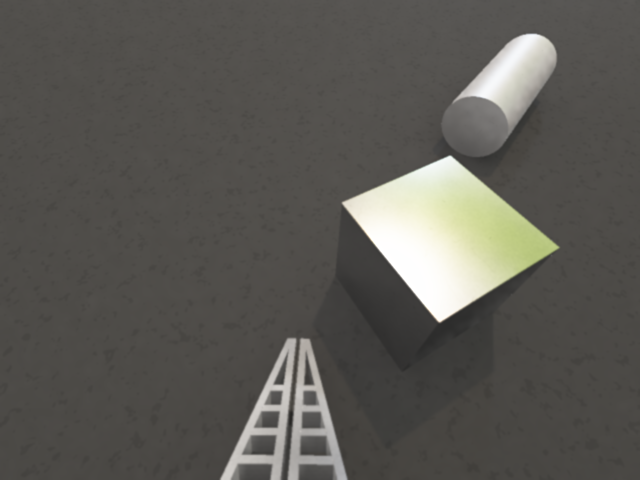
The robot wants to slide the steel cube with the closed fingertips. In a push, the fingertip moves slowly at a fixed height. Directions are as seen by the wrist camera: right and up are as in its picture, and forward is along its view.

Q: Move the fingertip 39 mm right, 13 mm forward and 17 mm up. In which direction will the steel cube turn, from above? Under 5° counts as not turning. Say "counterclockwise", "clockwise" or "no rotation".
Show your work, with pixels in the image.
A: The push goes from (298, 344) to (386, 297).
In the image, it goes mostly right.
The center of mass is at (426, 264). Projected to the push's height, it's at (416, 284).
The push's line passes through the center of mass.
Pushing right, through the center of mass, slides it with almost no turn.
Answer: no rotation
